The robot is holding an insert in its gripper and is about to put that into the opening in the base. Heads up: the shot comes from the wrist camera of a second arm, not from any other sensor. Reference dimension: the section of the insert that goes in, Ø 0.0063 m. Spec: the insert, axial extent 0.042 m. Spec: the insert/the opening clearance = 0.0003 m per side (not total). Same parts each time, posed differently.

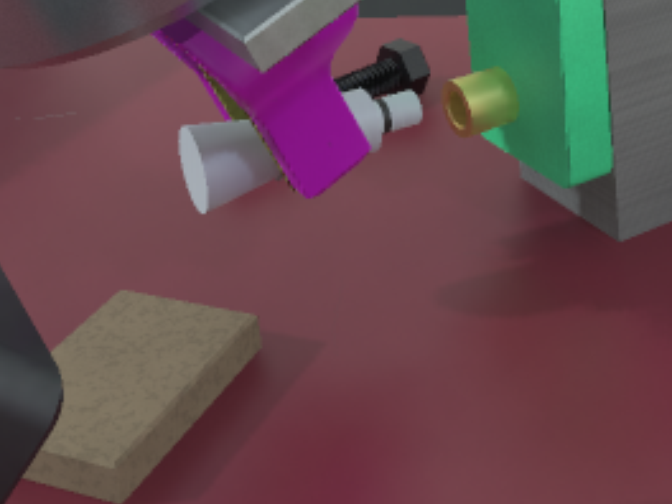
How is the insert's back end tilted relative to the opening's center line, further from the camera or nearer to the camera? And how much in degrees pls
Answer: 2° further

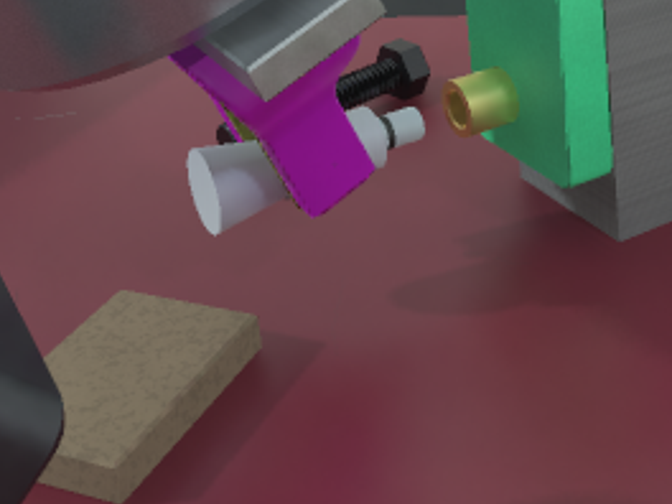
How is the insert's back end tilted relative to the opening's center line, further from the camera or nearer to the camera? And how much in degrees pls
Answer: 0°

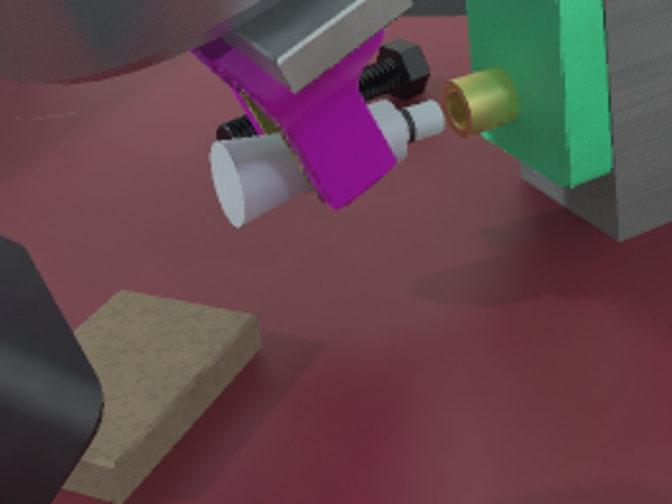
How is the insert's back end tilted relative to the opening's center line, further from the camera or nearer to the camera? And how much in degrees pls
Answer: 0°

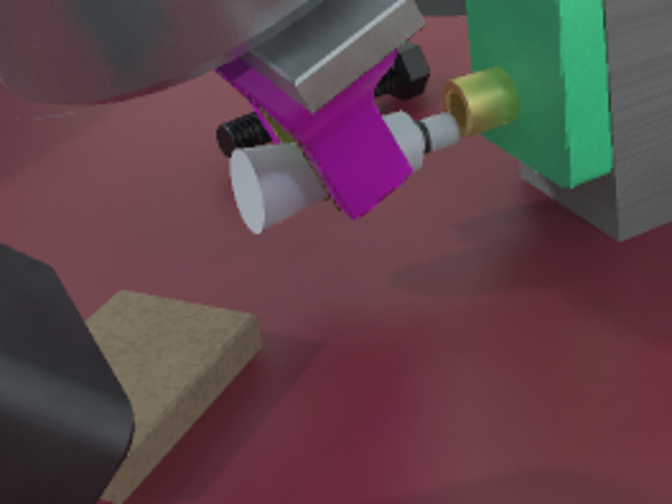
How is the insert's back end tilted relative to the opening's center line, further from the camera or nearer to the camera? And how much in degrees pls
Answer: 1° nearer
